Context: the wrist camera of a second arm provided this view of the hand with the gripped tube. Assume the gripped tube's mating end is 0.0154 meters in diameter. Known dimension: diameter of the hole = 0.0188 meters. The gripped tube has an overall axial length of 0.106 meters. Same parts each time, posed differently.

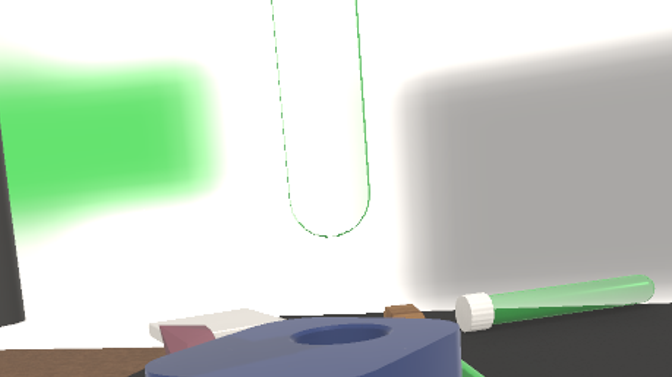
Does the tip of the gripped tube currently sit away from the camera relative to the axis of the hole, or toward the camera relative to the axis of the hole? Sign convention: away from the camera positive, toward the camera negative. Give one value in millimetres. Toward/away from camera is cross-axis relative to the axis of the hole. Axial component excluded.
0.0
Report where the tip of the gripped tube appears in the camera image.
(332, 236)
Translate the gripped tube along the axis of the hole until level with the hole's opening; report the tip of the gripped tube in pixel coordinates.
(340, 333)

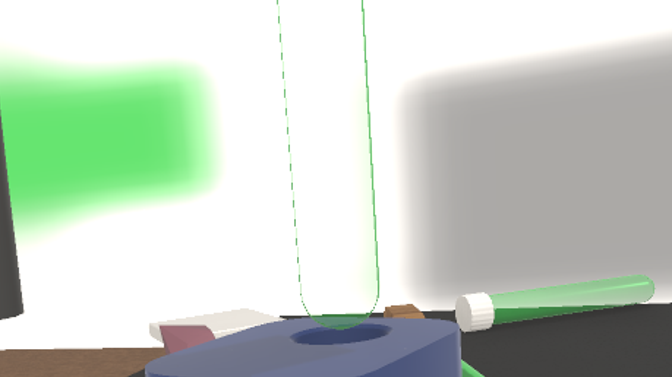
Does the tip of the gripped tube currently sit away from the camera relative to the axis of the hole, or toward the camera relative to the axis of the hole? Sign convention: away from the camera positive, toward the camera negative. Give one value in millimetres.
-0.4
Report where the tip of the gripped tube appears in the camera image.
(342, 327)
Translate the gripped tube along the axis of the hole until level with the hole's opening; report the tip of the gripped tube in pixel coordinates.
(342, 333)

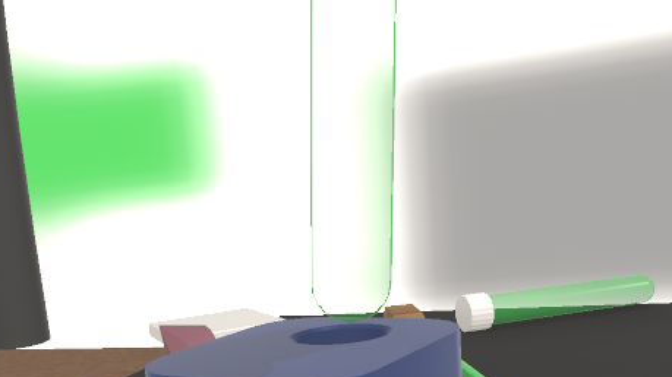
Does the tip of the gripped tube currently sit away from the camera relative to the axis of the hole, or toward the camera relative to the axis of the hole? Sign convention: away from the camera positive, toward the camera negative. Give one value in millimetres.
-1.1
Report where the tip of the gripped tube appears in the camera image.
(350, 321)
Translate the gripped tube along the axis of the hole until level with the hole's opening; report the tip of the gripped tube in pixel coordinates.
(351, 333)

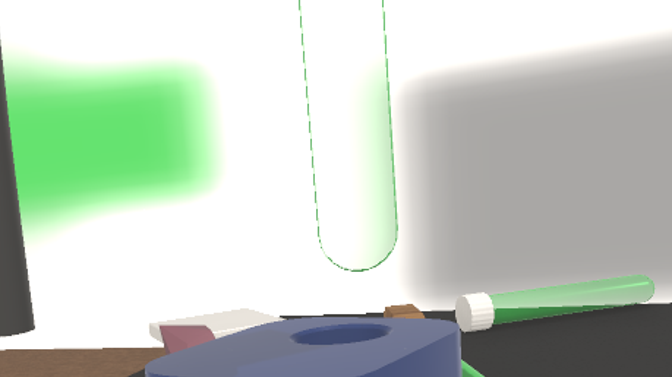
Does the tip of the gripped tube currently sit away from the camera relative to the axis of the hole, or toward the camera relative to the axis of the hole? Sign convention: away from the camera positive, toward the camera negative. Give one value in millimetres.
3.1
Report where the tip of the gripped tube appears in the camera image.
(360, 270)
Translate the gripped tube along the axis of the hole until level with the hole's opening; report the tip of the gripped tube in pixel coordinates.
(364, 328)

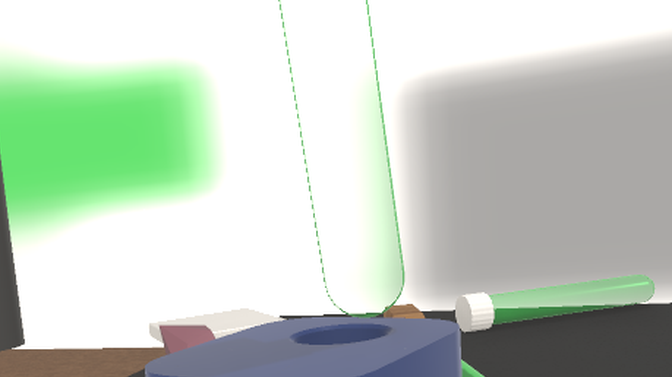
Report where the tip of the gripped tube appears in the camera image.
(369, 315)
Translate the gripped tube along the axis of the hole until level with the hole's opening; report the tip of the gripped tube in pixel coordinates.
(370, 330)

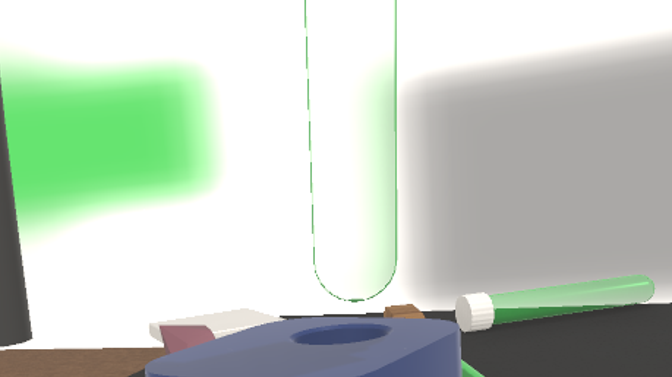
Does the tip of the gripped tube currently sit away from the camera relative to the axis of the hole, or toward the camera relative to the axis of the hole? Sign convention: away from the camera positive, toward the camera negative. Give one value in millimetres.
-4.8
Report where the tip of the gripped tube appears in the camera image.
(355, 300)
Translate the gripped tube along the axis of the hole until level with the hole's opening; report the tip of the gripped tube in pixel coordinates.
(358, 336)

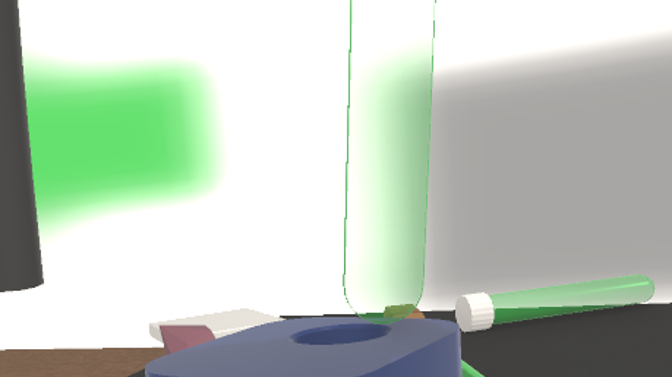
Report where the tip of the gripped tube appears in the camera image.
(381, 323)
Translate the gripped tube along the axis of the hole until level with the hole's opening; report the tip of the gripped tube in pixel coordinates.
(382, 330)

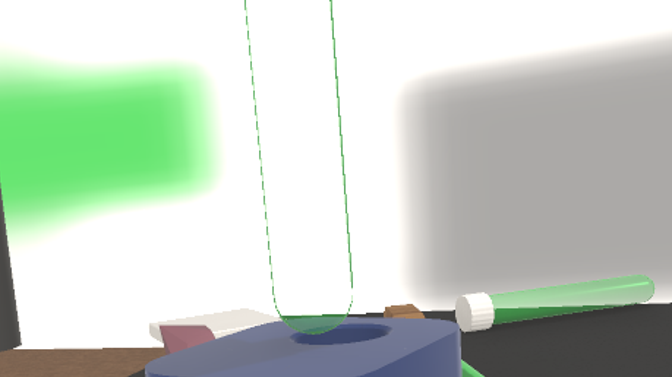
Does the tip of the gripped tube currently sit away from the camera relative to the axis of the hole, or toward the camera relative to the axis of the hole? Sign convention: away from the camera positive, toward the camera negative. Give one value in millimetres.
-3.7
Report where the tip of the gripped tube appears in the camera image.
(316, 332)
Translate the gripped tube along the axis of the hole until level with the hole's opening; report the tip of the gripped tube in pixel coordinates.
(317, 339)
